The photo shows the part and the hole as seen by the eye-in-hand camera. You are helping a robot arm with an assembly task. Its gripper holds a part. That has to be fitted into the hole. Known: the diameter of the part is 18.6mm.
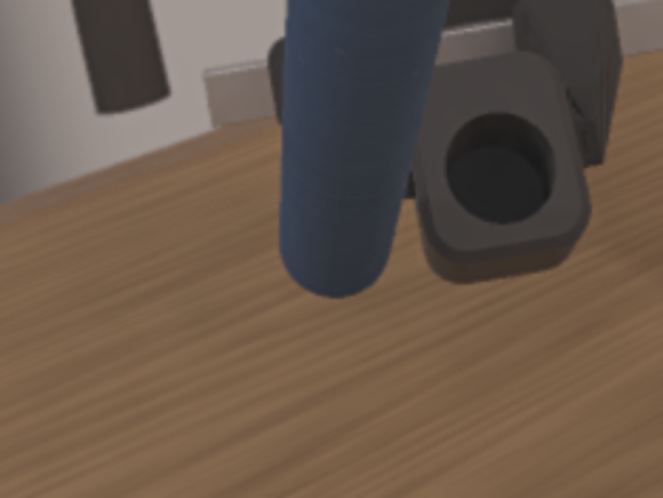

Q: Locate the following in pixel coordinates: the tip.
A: [335, 241]

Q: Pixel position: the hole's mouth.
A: [500, 167]

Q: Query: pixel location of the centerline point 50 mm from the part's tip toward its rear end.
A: [351, 114]

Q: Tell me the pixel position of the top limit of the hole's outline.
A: [497, 112]

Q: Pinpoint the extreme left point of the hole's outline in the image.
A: [444, 167]

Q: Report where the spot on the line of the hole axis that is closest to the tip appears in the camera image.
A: [501, 163]

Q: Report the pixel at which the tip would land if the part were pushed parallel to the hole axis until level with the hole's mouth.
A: [336, 244]

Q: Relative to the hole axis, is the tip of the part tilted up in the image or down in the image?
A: down

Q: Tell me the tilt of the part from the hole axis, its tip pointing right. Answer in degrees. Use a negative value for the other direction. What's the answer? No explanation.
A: -5.9

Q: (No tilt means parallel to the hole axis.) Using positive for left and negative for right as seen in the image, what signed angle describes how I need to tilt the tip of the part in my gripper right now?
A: -5.9°

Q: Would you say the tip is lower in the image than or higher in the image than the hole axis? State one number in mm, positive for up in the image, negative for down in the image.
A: -12
